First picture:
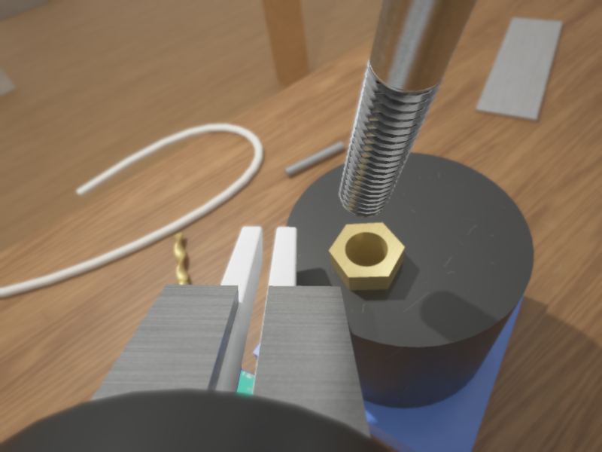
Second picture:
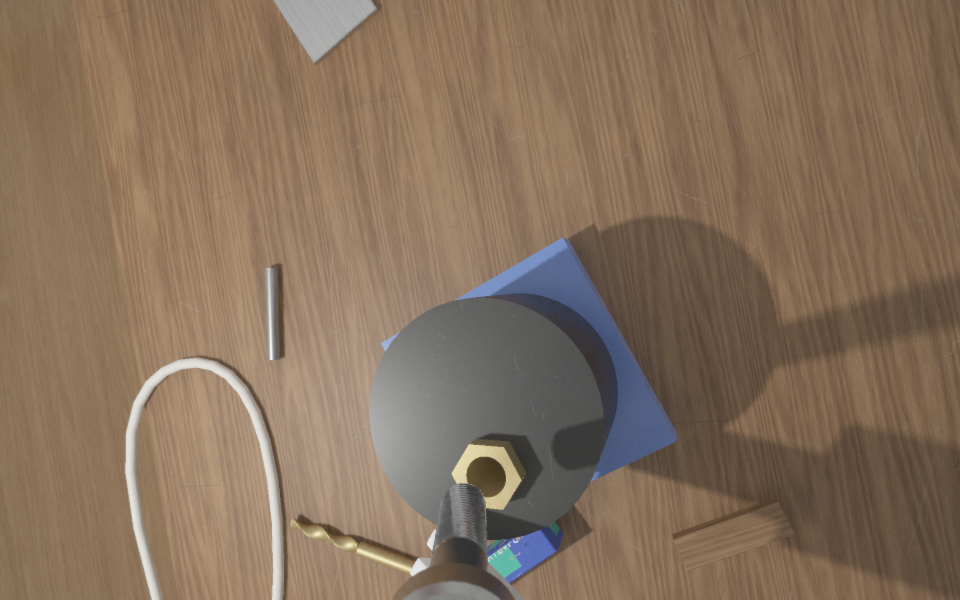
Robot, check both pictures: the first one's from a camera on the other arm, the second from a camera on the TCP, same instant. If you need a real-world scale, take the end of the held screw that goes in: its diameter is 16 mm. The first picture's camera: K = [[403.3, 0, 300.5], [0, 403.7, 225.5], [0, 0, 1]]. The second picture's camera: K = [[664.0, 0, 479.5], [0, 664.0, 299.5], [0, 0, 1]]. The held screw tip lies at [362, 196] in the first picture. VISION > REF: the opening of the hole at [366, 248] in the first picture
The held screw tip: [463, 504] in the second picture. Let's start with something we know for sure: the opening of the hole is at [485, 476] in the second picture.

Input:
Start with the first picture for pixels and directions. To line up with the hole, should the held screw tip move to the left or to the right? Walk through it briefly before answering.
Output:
Leading end at [362, 196], hole at [366, 248]
Gap along the axis ≈ 29.7 mm
Pushed straight in, it lands at [364, 250]
Its miss has a component of 2.3 px to the left
Scale that way ≈ 2.67 px/mm
Offset = 2.3 / 2.67 = 0.9 mm
Answer: right
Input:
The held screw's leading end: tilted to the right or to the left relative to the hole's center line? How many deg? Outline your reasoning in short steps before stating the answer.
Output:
Leading end at [362, 196]
50 mm back along its center line: [402, 76]
If it were straight, that would be at [359, 46]
The difference has a component of 41.3 px to the right
At about 4.65 px/mm, that's 41.3 / 4.65 = 8.9 mm
Its tail end leans asin(8.9 / 50) = 10° that way, so its leading end points to the left
Answer: 10 degrees left
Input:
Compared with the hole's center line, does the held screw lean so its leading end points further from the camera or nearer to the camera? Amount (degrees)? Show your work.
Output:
If it were straight, the held screw would be seen about 43° from end-on
It's seen about 32° from end-on
Its tail end leans 43 - 32 = 11° nearer to the camera, so its leading end points further from the camera
Answer: 11 degrees further
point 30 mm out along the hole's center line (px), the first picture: [365, 194]
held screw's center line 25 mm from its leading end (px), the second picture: [461, 529]
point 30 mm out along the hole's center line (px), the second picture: [463, 501]
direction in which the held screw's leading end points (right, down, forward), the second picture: [0.00, 0.00, 1.00]
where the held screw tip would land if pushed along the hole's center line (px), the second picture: [486, 479]
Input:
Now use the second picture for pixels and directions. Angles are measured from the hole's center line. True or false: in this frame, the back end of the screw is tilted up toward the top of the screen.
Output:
True
